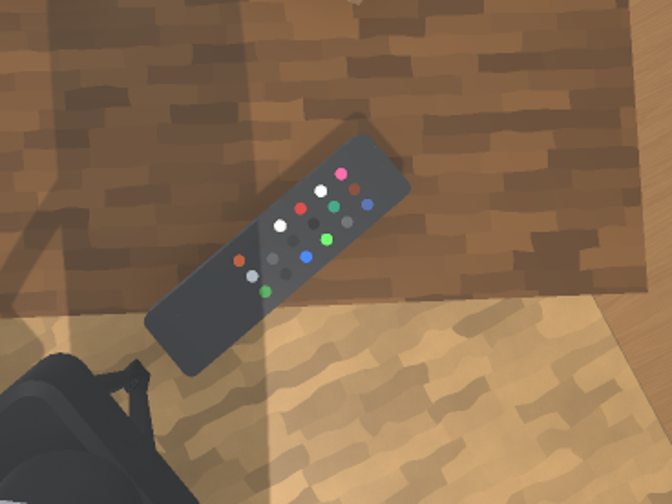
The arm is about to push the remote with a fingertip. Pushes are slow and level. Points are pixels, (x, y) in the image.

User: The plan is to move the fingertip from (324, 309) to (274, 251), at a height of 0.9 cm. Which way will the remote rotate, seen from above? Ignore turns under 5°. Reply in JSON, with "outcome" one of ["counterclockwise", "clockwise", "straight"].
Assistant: {"outcome": "straight"}
